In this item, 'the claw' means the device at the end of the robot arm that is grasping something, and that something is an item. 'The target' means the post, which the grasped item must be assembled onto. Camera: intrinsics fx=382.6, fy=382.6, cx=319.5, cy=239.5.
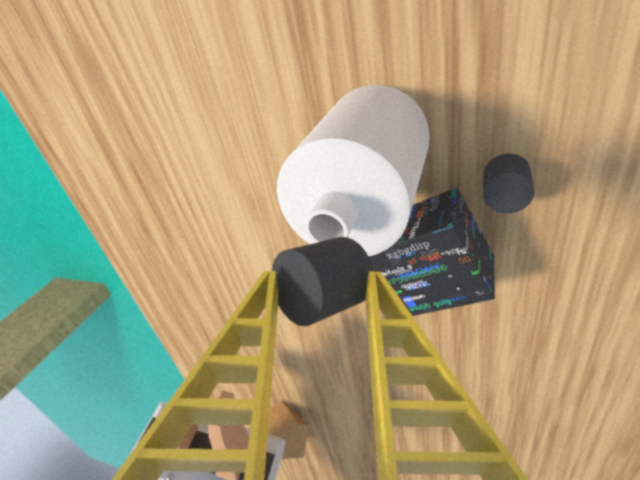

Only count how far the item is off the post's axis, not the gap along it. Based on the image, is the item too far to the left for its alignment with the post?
No

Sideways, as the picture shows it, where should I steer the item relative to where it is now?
Further left

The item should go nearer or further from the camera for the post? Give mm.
Further, 8.5 mm.

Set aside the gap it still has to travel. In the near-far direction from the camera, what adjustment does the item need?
Move it farther from the camera.

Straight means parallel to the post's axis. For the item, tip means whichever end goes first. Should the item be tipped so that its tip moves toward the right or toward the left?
Its tip should move toward the left.

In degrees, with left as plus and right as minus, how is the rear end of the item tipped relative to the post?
+33°

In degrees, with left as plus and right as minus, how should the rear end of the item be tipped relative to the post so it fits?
-33°

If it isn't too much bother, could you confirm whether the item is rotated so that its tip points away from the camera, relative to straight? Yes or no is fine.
Yes

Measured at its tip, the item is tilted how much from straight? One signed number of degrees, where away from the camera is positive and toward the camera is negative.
+8°

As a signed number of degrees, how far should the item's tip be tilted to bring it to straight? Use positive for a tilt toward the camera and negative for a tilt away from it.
+8°
